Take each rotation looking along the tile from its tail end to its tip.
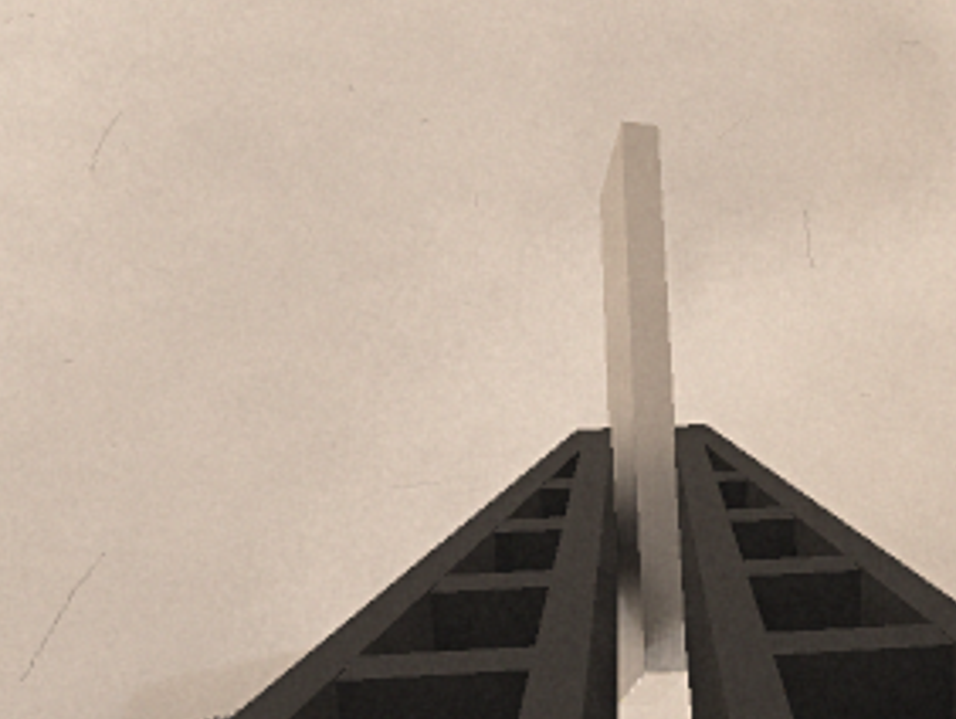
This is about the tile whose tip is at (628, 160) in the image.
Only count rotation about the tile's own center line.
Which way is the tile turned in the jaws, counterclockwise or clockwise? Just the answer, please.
Clockwise
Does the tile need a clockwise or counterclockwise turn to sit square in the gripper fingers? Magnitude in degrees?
Counterclockwise, 12°
